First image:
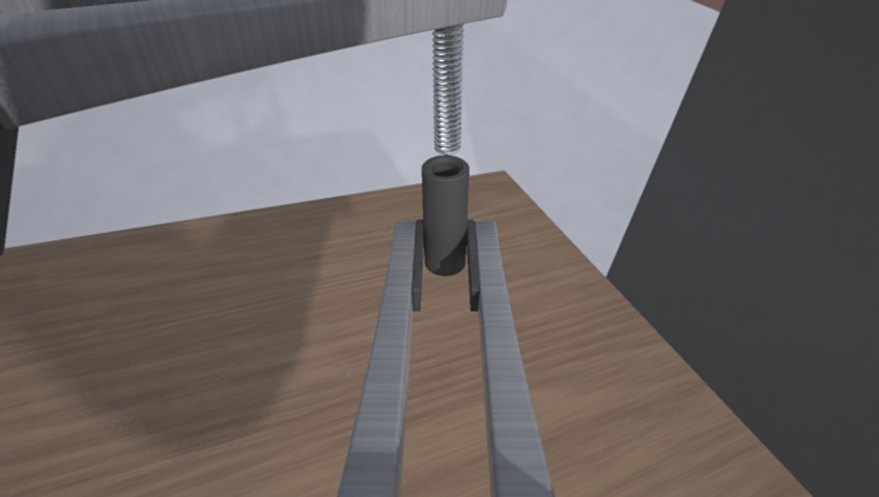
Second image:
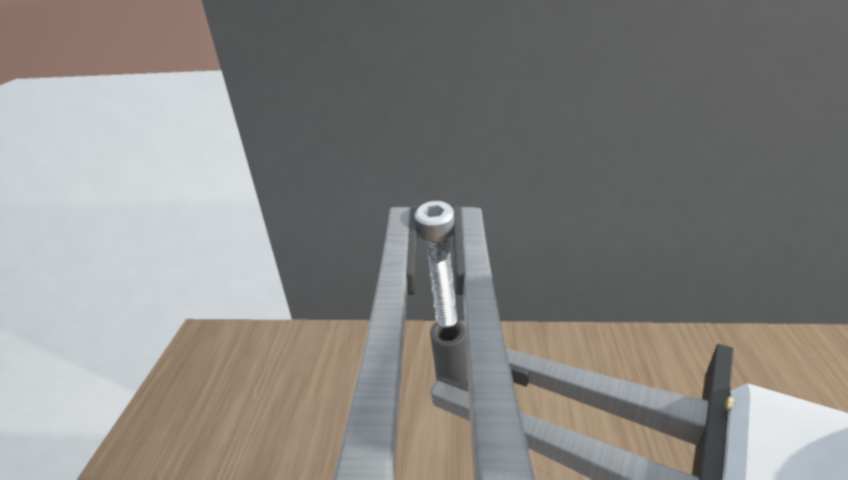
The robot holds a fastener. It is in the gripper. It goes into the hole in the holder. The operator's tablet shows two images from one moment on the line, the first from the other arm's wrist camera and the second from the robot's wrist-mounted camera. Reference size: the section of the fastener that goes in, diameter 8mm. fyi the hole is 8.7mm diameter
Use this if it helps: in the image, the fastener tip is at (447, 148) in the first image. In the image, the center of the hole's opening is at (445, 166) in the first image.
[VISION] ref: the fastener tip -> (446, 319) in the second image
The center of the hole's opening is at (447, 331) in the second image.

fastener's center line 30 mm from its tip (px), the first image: (447, 42)
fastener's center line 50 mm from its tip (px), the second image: (434, 218)
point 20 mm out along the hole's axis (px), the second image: (444, 296)
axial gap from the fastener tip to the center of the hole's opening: 0.60 cm
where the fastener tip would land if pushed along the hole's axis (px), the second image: (447, 329)
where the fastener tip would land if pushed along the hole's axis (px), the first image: (447, 166)
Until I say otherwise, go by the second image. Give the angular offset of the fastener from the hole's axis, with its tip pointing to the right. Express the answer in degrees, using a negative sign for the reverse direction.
0
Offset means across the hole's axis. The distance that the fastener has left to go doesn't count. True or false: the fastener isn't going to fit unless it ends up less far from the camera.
True
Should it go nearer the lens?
Yes
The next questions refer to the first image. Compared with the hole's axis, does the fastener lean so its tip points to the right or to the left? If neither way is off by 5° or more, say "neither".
neither
